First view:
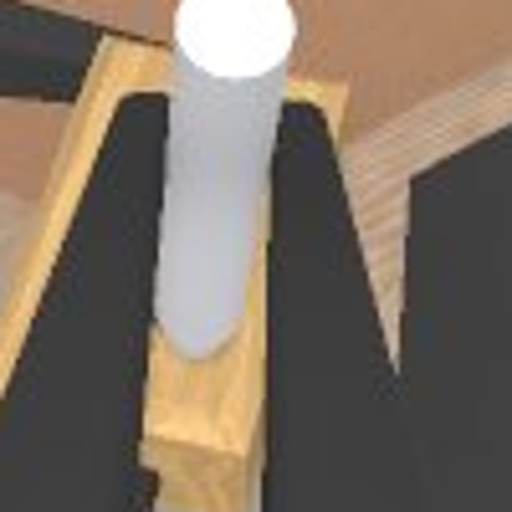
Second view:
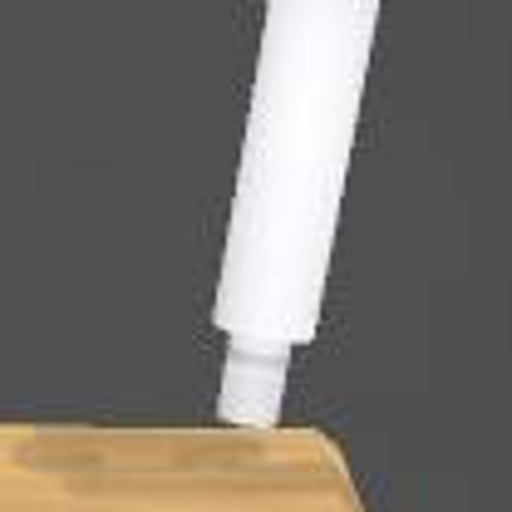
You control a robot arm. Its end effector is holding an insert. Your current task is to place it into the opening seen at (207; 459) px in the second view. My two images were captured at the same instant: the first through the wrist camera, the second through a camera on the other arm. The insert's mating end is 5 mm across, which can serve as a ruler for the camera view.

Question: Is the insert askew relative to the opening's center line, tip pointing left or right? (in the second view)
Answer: left
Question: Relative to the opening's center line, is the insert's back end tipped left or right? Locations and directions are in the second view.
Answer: right
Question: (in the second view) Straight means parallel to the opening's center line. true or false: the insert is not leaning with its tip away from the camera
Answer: true
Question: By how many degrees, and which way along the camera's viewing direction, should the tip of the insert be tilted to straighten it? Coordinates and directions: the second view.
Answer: 6.2° away from the camera
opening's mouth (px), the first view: (178, 313)
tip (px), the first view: (196, 334)
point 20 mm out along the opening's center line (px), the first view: (174, 205)
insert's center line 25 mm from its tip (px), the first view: (208, 234)
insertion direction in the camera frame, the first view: [0.01, 0.58, 0.81]
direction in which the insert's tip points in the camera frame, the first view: [-0.04, 0.45, 0.89]
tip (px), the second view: (246, 419)
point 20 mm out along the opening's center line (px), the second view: (219, 218)
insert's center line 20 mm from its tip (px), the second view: (291, 175)
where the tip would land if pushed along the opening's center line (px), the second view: (244, 448)
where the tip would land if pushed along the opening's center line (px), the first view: (196, 347)
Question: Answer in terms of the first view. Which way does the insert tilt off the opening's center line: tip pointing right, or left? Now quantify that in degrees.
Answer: left, 2.9 deg
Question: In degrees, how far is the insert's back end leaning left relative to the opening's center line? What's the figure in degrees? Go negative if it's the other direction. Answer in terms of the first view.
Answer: -2.9
